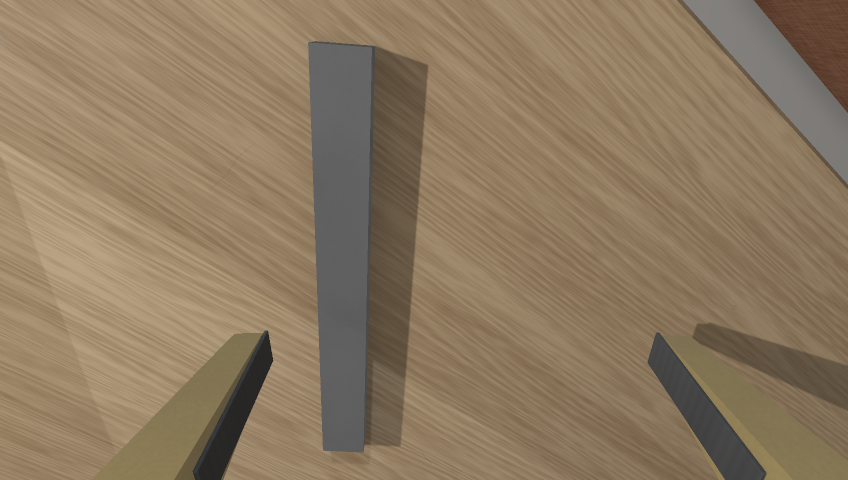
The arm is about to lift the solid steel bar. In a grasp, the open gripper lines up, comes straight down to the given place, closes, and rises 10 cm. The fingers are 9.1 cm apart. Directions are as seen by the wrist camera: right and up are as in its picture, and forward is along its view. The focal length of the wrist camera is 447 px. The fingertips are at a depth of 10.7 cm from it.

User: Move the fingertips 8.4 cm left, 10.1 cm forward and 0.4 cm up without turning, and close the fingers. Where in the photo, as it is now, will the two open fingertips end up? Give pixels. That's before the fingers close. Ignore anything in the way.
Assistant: (164, 284) and (360, 285)

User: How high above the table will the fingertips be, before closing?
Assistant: 0.7 cm

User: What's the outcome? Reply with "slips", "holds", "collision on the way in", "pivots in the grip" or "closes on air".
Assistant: collision on the way in

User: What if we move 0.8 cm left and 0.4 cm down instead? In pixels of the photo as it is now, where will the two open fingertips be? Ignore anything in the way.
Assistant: (236, 362) and (616, 364)
